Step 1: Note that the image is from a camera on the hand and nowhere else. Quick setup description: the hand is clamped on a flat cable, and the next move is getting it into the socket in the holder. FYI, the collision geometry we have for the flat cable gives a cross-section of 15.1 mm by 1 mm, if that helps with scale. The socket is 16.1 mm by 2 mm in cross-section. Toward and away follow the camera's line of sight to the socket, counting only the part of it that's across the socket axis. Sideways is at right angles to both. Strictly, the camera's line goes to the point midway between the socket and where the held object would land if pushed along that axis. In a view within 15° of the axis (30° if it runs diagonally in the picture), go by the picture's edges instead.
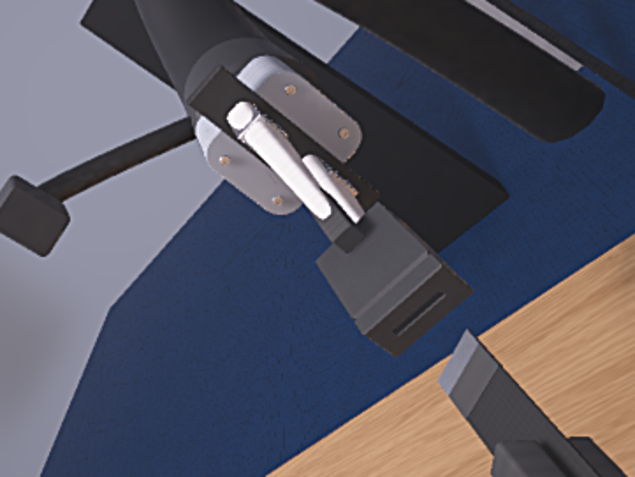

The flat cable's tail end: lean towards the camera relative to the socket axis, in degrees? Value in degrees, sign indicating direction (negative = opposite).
-1.1
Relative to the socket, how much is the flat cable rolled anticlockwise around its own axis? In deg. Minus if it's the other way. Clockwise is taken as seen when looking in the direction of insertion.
25.2
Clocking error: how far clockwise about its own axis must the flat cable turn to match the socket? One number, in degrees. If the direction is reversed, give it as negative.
25.2
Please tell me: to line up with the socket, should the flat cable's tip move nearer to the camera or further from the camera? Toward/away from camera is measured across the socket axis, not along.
Further
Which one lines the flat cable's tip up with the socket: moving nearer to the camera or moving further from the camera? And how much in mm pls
9.1 mm further
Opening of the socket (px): (418, 313)
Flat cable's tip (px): (453, 356)
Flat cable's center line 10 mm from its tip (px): (484, 393)
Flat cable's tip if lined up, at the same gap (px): (473, 379)
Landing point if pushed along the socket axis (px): (400, 292)
